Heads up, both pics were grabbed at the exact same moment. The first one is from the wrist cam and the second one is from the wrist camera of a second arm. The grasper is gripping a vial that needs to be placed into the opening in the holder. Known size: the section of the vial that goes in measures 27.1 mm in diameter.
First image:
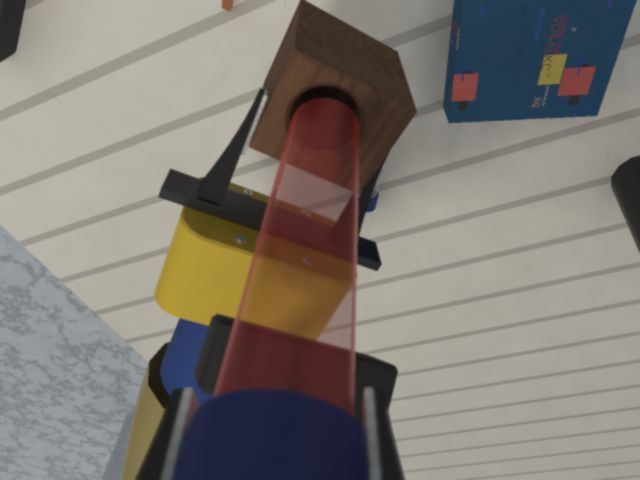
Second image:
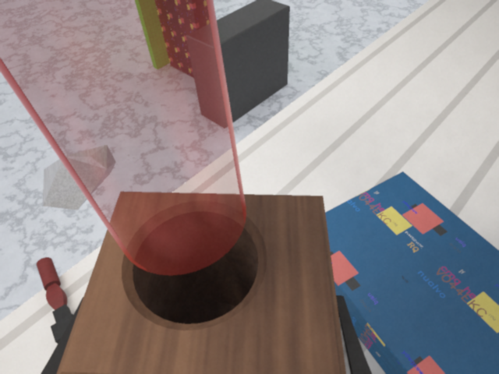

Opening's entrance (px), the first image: (324, 122)
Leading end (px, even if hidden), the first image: (324, 130)
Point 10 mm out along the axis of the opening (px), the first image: (324, 134)
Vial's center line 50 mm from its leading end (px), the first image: (313, 203)
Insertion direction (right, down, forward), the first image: [0.01, -0.67, 0.74]
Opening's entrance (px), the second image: (195, 257)
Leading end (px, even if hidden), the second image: (183, 219)
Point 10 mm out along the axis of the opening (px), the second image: (189, 233)
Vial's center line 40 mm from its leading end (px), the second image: (112, 36)
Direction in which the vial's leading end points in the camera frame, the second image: [0.09, 0.66, 0.75]
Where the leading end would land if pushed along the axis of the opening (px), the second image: (190, 248)
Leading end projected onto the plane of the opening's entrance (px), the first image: (324, 116)
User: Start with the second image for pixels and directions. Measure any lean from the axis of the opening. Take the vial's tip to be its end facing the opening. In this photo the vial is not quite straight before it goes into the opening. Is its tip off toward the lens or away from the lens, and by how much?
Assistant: Toward the lens, 2°
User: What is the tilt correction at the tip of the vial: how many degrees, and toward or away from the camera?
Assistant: 2° away from the camera
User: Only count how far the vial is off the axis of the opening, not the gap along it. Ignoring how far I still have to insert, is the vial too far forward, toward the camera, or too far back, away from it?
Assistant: It's too far back.
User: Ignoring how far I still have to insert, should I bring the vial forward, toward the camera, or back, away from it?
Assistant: I should bring it forward.
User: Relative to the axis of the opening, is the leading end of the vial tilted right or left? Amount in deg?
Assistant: Right, 4 deg
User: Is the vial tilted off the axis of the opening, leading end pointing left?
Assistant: No
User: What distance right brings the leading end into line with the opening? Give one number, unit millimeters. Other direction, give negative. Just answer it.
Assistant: 0.4
